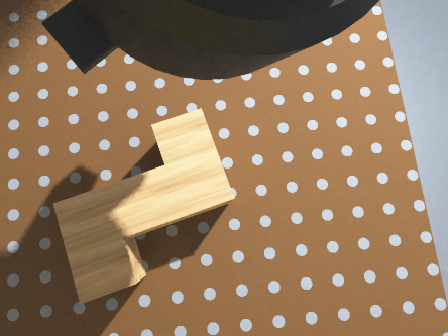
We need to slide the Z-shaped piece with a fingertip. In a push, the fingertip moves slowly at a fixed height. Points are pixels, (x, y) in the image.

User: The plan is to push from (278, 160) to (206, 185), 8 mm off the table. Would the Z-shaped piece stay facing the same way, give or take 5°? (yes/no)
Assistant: yes

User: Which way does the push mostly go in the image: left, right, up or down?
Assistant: left
